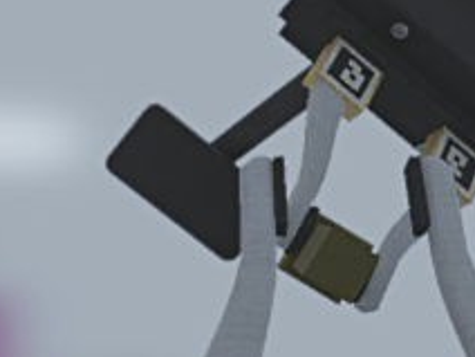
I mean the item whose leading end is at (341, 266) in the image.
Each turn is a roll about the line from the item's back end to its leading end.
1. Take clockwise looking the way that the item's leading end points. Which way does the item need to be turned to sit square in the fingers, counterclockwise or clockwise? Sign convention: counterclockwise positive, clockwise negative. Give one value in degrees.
7

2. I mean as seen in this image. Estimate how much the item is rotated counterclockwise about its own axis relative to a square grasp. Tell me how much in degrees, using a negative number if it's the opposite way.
7

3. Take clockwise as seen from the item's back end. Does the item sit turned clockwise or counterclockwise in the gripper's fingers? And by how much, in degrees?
clockwise, 7°
